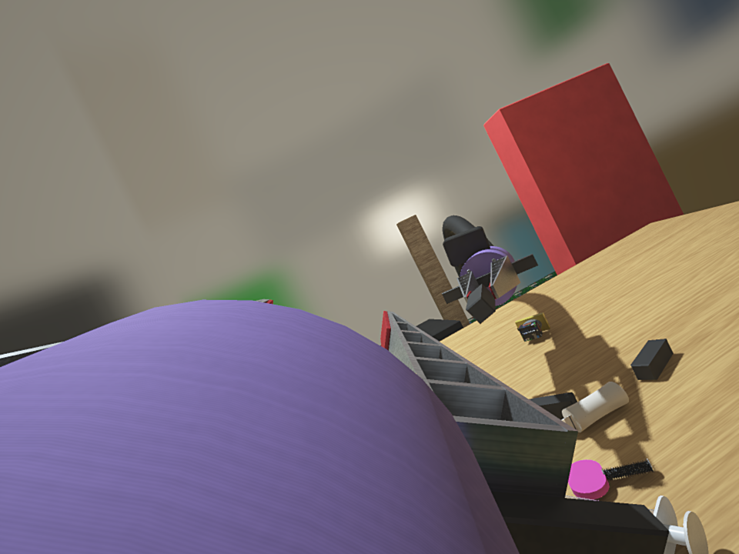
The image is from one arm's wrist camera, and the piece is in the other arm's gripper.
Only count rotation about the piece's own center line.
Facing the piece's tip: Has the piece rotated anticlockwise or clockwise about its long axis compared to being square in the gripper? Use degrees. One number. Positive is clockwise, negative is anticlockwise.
-18.2
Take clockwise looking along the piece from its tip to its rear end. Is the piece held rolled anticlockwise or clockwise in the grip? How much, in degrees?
18.2° anticlockwise
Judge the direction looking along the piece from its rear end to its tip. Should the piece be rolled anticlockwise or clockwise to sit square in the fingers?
Anticlockwise
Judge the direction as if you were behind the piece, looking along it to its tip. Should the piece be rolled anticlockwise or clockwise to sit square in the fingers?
Anticlockwise
